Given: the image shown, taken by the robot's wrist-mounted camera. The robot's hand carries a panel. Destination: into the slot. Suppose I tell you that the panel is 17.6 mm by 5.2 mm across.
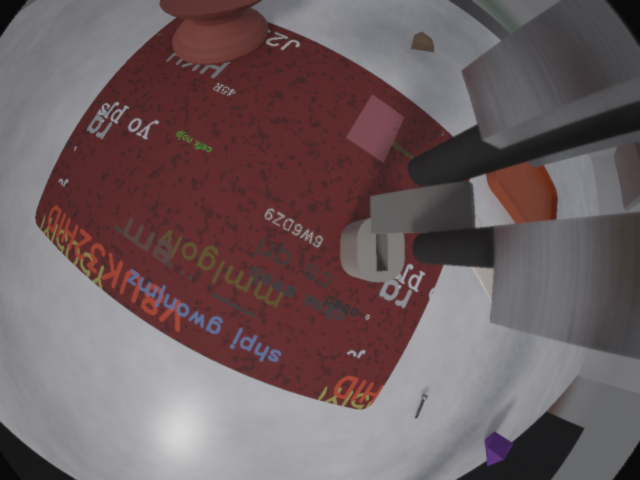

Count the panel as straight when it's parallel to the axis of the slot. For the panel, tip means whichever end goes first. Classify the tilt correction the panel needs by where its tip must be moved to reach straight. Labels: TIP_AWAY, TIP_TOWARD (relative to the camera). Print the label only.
TIP_AWAY

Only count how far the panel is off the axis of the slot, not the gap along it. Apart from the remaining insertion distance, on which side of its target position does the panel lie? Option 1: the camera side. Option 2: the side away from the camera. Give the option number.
1

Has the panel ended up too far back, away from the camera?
No

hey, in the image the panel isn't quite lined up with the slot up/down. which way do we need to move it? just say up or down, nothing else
down

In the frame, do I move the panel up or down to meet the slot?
down

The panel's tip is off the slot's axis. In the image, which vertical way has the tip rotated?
Up

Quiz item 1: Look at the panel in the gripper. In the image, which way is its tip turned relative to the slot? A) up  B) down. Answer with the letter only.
A
